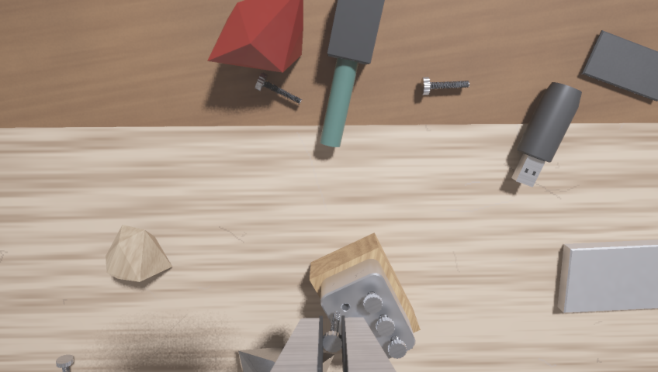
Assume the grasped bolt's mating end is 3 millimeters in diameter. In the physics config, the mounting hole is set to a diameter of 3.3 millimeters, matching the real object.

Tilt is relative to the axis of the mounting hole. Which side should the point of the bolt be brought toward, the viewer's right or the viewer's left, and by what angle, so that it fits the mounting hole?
The viewer's left, 6°
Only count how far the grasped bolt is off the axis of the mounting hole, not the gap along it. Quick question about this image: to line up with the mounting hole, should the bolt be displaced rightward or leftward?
It should be displaced rightward.
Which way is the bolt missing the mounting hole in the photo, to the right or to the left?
It's missing it to the left.
